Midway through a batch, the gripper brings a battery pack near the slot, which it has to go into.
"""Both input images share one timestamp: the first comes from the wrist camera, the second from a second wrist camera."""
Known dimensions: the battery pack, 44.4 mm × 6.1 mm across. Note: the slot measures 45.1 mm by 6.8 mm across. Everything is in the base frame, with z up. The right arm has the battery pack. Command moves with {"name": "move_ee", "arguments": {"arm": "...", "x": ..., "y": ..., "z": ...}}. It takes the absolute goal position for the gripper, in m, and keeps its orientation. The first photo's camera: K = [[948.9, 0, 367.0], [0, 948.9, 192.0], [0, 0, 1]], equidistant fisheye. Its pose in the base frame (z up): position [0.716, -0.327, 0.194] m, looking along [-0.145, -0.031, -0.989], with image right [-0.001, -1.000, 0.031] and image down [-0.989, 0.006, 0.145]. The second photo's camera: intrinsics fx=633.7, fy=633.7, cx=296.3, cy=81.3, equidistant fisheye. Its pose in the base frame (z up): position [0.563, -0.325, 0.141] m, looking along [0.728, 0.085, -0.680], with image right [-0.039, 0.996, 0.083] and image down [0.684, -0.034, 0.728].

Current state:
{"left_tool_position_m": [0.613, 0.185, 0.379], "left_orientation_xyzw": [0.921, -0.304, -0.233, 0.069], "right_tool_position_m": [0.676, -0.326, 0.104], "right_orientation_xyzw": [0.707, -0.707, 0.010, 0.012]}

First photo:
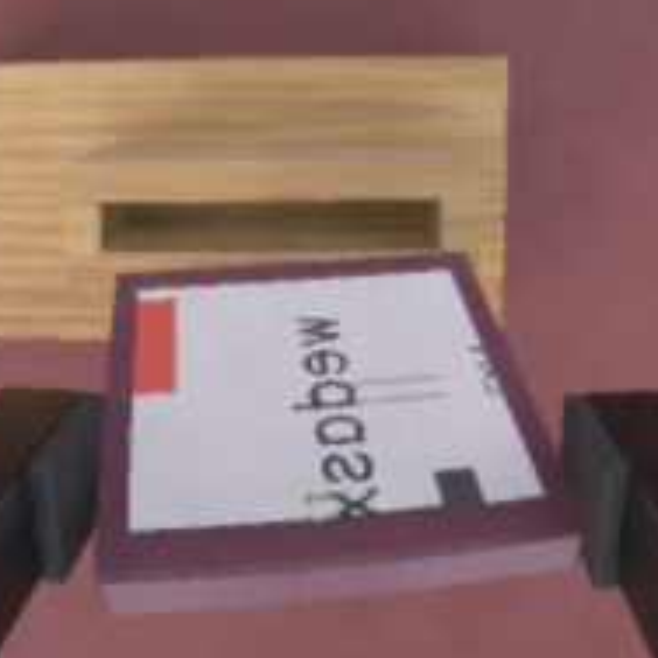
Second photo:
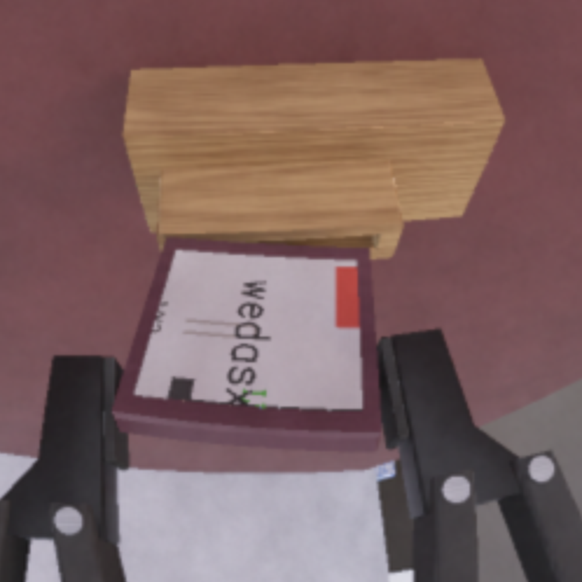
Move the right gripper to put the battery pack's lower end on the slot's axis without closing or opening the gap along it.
{"name": "move_ee", "arguments": {"arm": "right", "x": 0.682, "y": -0.323, "z": 0.104}}
